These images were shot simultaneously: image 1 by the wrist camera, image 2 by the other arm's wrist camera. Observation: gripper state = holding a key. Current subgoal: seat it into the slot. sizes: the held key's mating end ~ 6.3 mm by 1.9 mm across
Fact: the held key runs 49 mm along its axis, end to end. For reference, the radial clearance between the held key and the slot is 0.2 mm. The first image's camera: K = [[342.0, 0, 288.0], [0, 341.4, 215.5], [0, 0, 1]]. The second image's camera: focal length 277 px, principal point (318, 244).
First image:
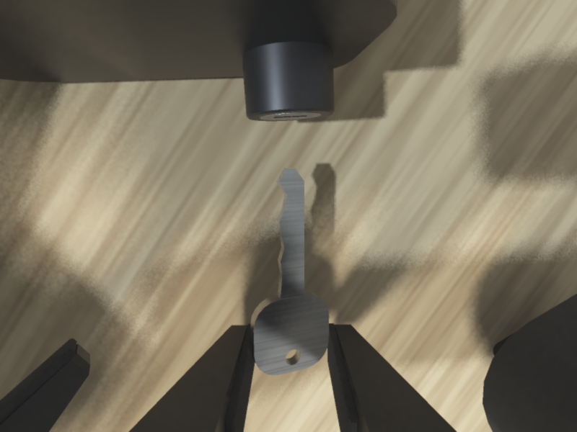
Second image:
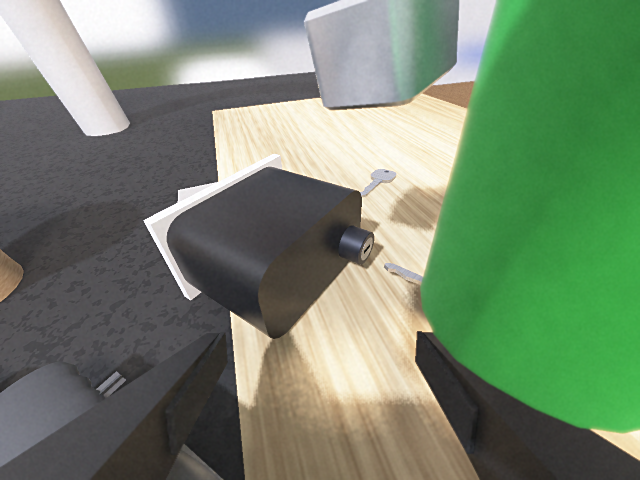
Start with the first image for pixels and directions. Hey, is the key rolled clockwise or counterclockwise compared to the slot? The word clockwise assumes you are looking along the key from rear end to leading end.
Clockwise
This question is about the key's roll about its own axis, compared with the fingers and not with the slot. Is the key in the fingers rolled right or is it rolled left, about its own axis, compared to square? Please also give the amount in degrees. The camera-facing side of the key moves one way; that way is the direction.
Right, 21 degrees
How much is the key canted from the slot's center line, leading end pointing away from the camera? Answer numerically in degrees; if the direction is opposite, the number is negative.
0
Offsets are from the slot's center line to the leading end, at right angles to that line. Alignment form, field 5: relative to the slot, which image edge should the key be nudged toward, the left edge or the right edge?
Right edge
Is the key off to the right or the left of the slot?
It's off to the left.
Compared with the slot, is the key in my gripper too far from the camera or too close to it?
It's too far from the camera.
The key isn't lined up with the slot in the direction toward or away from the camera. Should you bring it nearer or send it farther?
Nearer
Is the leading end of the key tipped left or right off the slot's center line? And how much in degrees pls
Right, 3 degrees
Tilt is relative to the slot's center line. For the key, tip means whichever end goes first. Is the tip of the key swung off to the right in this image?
Yes.
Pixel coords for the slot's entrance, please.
(290, 116)
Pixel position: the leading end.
(289, 167)
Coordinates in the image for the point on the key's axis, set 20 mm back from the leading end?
(290, 254)
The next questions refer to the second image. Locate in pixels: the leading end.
(384, 265)
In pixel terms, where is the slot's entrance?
(366, 248)
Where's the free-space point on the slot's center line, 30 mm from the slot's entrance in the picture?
(426, 271)
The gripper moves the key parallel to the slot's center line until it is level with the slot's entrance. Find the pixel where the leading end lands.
(366, 257)
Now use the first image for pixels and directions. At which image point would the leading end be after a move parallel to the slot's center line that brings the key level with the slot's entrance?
(287, 119)
